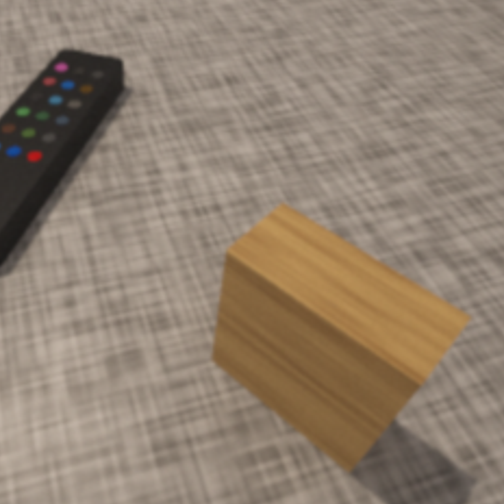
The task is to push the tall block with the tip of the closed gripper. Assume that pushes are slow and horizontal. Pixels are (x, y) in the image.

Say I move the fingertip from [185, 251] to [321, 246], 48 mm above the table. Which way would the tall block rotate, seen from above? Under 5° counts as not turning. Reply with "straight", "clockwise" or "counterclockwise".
clockwise
